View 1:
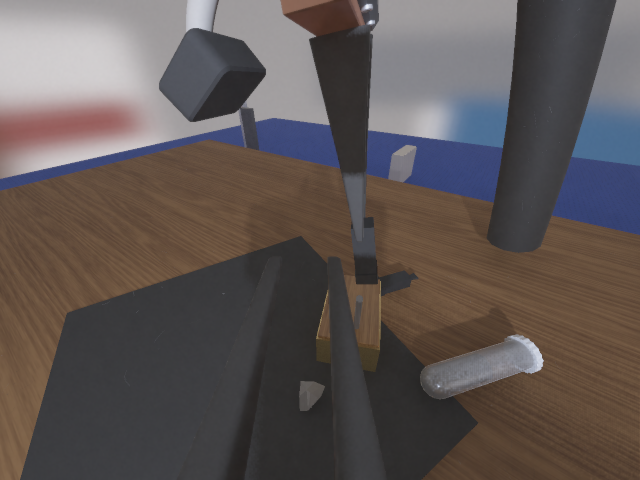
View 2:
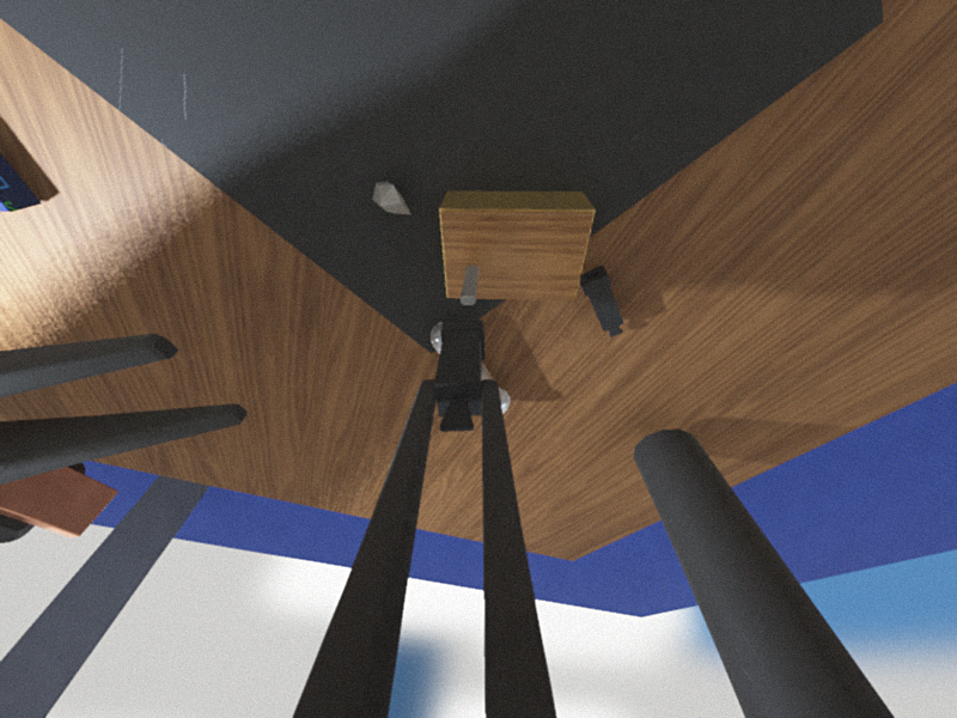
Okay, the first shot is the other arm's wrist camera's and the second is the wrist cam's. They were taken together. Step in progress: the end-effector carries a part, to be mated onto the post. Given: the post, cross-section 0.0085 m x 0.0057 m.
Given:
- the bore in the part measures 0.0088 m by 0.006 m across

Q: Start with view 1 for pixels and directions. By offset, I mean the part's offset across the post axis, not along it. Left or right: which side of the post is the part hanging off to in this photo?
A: right

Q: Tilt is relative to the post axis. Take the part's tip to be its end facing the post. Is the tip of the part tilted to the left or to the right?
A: The tip is tilted to the right.

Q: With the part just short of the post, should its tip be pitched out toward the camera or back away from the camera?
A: Back away from the camera

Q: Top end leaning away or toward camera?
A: away

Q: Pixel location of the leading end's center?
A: [367, 276]

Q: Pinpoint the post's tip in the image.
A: [359, 298]

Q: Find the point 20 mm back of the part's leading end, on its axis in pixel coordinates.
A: [365, 255]

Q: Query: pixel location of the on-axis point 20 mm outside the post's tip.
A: [361, 281]

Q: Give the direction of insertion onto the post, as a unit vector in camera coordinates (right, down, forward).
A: [0.01, 0.82, 0.58]

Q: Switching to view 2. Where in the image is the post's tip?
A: [468, 301]

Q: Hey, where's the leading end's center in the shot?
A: [464, 336]

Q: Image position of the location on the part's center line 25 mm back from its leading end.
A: [461, 364]

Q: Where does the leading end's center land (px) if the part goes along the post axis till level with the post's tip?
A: [468, 307]

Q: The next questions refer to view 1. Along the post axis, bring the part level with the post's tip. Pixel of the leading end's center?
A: [364, 299]

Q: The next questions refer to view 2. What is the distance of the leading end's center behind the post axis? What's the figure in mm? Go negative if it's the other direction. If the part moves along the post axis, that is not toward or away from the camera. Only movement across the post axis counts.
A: 4
